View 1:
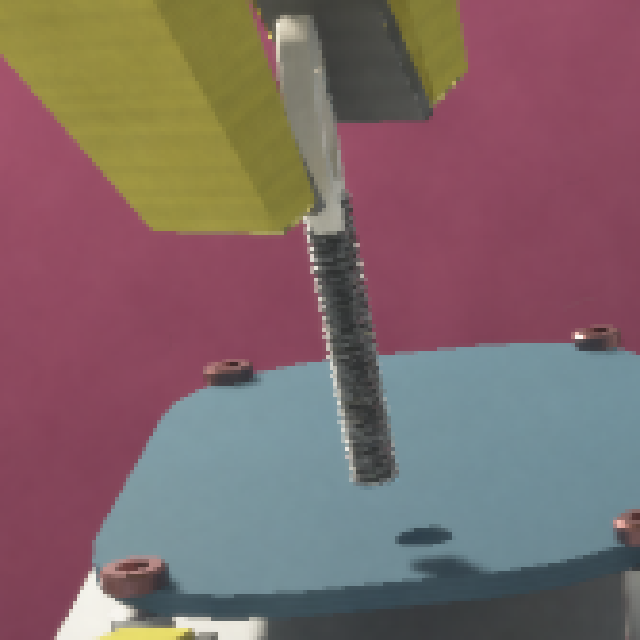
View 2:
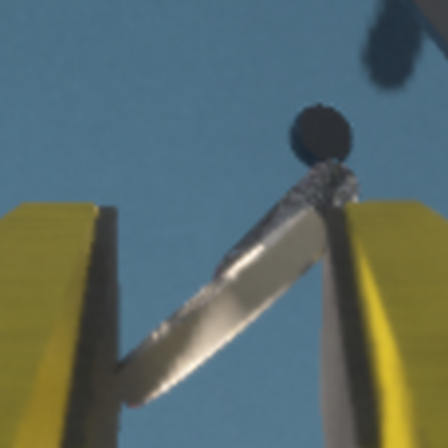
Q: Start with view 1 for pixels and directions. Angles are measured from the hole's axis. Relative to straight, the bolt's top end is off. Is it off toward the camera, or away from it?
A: toward
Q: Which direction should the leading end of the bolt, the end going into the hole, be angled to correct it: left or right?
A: left
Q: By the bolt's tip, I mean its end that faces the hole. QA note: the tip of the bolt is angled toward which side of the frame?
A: Right
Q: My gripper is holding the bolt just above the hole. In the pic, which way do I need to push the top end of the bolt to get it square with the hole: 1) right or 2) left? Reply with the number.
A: 1
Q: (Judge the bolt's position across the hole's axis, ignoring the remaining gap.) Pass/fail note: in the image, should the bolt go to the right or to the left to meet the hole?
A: To the right
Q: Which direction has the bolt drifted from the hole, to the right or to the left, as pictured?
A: It has drifted to the left.
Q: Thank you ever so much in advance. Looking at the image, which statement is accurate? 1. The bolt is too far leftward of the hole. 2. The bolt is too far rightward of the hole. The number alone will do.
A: 1
